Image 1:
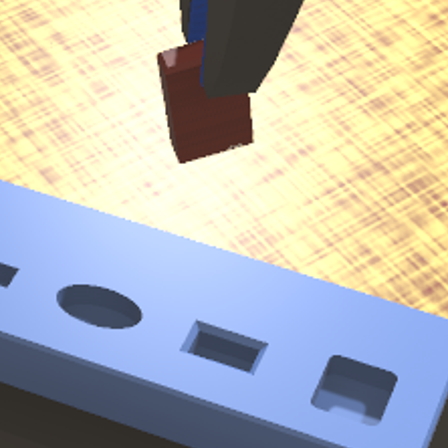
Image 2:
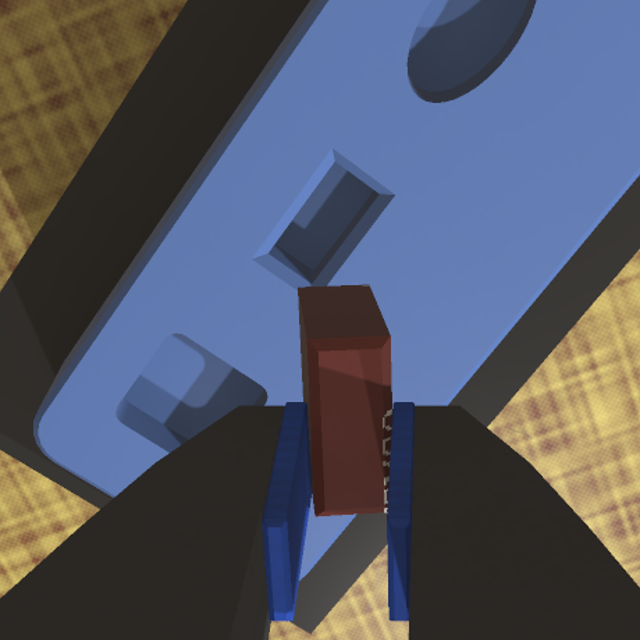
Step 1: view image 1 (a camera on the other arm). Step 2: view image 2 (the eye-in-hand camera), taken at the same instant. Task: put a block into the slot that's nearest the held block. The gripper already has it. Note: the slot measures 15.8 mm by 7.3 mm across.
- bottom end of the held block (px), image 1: (212, 146)
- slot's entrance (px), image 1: (224, 347)
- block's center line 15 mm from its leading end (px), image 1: (203, 78)
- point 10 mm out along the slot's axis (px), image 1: (226, 318)
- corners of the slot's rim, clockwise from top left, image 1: (199, 326), (260, 346), (249, 368), (187, 348)
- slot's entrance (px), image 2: (322, 227)
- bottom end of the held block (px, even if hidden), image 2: (336, 362)
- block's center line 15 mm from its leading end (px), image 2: (347, 409)
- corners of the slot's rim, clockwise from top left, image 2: (334, 164), (379, 197), (311, 287), (267, 256)
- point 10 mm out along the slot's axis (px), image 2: (320, 250)
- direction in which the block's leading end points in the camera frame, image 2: [-0.13, -0.36, 0.92]
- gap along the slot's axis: 57.5 mm
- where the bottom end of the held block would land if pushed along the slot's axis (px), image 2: (345, 197)
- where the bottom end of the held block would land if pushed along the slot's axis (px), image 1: (204, 340)

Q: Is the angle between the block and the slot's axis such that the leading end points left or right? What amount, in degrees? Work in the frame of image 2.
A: 4 degrees left

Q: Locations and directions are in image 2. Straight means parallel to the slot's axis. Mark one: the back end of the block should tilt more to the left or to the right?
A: left

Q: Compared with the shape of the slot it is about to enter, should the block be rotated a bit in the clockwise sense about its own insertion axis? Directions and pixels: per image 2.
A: Yes

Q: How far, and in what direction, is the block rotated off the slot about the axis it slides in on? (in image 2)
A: 38 degrees counterclockwise

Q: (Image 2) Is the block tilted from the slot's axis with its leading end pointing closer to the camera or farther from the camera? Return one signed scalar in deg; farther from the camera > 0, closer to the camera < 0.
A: 8

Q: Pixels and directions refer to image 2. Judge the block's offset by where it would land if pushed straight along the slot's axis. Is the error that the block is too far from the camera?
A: No

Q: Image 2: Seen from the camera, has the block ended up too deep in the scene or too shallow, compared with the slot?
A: Too shallow
